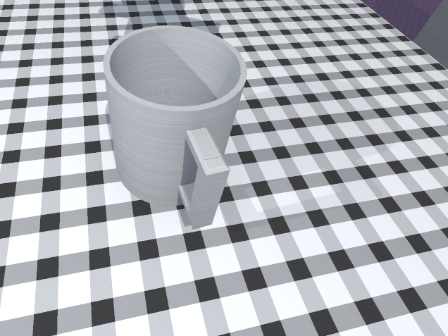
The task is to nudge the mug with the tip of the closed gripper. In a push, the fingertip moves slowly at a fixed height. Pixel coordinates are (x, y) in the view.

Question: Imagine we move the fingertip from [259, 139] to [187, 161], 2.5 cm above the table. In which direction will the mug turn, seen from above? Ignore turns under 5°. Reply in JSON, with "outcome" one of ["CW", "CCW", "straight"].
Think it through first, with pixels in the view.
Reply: In the view, it goes mostly left.
The center of mass is at [173, 132]. Projected to the push's height, it's at [172, 145].
The push's line passes below the center of mass.
Pushing left, below the center of mass, turns it clockwise.
Answer: {"outcome": "CW"}
